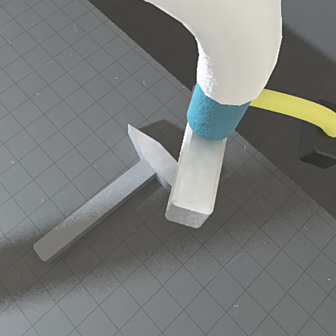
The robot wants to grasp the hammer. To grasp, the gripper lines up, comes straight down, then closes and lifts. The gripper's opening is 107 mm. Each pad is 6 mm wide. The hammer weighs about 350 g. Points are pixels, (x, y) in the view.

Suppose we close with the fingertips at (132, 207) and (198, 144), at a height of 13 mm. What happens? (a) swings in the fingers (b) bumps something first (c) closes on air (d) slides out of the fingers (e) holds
e
